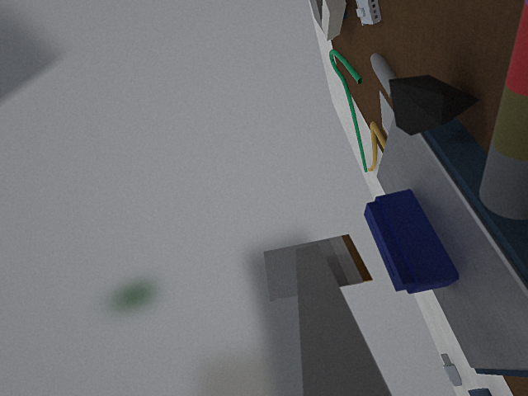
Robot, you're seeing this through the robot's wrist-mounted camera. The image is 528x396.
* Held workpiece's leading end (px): [359, 255]
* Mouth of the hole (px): [380, 245]
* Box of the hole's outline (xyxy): [369, 217, 394, 276]
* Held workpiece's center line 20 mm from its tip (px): [316, 263]
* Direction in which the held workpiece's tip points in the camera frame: [0.98, -0.20, -0.02]
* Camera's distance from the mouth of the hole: 13.6 cm
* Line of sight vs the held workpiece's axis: 75 degrees
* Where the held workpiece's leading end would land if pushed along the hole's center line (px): [383, 250]
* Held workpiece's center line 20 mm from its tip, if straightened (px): [316, 264]

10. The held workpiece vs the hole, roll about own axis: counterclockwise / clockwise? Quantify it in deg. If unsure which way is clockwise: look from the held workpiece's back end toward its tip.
22 degrees counterclockwise

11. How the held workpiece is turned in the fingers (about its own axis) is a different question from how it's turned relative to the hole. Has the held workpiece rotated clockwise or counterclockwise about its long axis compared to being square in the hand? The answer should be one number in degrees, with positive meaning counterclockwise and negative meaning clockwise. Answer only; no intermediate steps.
-12

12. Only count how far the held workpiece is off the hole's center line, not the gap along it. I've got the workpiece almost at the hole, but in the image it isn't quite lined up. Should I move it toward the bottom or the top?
top
